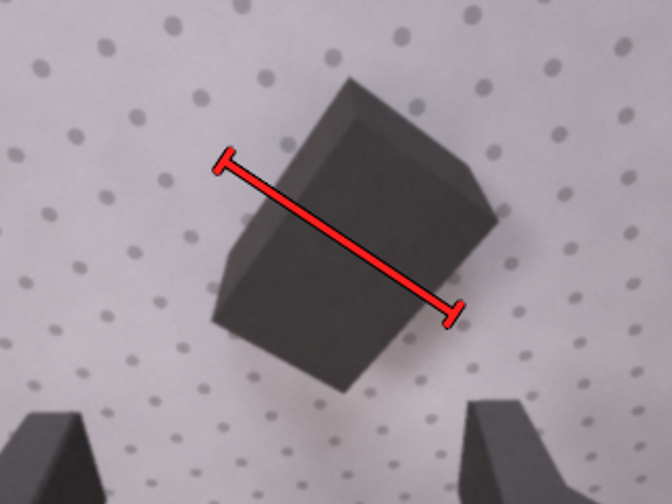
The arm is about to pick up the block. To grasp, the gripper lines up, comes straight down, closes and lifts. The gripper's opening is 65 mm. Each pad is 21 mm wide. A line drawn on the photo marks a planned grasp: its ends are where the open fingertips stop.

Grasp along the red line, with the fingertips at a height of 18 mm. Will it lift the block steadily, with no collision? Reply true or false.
true
